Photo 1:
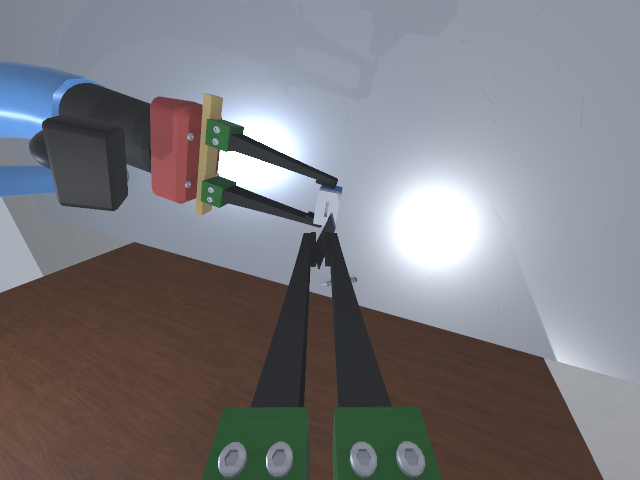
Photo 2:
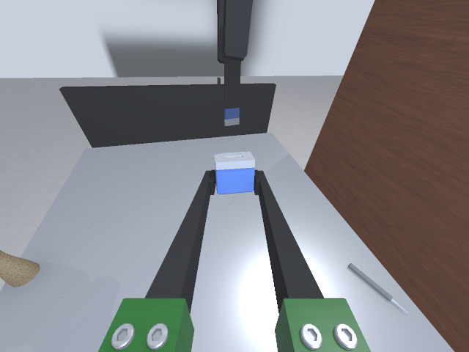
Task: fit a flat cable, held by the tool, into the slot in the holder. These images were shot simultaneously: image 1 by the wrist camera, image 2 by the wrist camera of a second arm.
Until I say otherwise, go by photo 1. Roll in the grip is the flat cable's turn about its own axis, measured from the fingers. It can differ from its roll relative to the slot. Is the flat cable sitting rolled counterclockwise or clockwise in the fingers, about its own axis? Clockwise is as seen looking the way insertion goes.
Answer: counterclockwise

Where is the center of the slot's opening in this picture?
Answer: [326, 209]

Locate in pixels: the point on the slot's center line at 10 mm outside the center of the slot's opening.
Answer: [325, 214]

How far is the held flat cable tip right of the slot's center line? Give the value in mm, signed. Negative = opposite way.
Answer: 6.1

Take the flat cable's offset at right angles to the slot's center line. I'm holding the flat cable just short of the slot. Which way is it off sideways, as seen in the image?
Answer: Right.

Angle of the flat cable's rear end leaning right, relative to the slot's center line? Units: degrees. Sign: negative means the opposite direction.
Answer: -4

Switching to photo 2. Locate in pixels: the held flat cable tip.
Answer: [231, 125]

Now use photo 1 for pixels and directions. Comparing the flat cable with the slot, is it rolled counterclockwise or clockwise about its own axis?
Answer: counterclockwise

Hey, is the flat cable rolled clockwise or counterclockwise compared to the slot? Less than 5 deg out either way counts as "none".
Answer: counterclockwise

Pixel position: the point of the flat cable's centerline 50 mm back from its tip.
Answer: [316, 259]

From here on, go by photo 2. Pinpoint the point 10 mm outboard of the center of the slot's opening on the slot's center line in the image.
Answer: [233, 141]

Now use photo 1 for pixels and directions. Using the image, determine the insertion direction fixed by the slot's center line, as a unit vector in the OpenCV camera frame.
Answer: [0.12, -0.42, 0.90]

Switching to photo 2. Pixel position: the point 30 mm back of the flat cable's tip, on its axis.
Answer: [232, 69]

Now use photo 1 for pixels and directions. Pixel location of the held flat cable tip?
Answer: [333, 220]

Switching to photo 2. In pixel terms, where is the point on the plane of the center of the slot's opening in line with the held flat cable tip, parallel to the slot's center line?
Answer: [232, 153]

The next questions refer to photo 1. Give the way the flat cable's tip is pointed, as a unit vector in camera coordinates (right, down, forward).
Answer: [0.20, -0.42, 0.88]

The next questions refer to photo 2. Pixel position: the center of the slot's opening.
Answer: [233, 156]

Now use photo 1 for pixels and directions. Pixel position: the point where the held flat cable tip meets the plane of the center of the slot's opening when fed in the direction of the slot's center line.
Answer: [335, 210]

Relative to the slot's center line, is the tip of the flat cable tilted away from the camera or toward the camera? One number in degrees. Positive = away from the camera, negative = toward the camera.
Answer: -1

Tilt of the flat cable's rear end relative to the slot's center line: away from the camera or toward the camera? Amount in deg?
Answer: away, 1 deg
